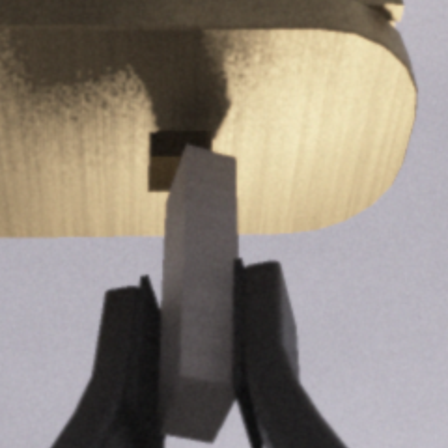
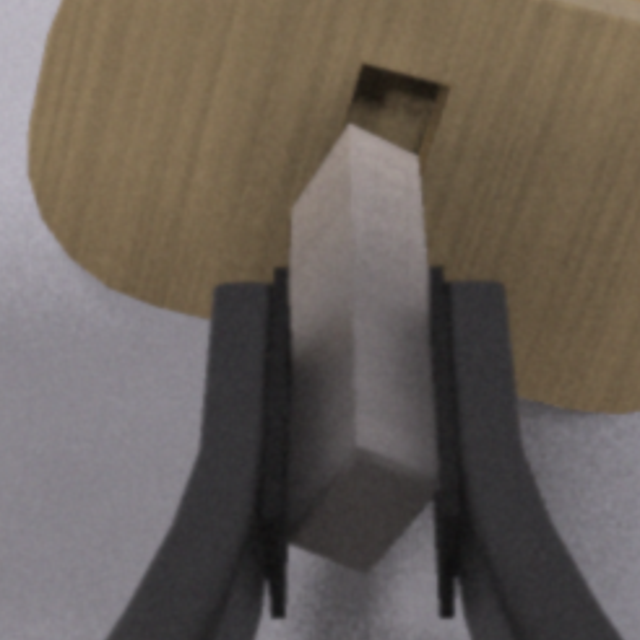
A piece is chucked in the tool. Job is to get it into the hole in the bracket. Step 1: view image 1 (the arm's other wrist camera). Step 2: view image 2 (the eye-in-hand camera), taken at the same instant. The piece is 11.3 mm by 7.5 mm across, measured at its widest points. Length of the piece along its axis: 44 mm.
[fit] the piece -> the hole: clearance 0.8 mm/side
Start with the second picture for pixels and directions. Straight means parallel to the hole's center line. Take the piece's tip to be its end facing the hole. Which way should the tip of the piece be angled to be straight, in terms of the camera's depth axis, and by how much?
Away from the camera, 8.8°

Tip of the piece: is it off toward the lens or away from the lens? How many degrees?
Toward the lens, 8.8°

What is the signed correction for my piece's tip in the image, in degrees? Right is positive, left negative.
1.9°

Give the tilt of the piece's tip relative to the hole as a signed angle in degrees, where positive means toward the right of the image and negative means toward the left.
-1.9°

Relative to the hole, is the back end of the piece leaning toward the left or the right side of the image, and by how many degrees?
Toward the right side, 1.9 degrees

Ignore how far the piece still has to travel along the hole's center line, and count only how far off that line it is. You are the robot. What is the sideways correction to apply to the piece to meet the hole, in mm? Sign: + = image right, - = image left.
+3.3 mm

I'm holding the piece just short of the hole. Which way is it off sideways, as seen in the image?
Left.

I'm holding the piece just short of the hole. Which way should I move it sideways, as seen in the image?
Right.

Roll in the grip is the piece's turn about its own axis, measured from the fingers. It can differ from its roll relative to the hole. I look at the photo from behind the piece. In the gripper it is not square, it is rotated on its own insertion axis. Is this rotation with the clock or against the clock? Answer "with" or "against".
with

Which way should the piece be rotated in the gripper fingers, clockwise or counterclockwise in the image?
Counterclockwise

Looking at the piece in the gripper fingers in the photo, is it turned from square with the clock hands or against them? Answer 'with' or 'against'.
with

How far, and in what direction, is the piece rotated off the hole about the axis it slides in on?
14.5 degrees clockwise

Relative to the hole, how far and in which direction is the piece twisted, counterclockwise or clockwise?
It's twisted 14.5° clockwise.

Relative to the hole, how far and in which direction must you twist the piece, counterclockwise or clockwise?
Twist it 14.5° counterclockwise.

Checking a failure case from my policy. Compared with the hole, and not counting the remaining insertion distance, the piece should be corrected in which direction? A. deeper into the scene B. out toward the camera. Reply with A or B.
B

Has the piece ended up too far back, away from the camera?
Yes
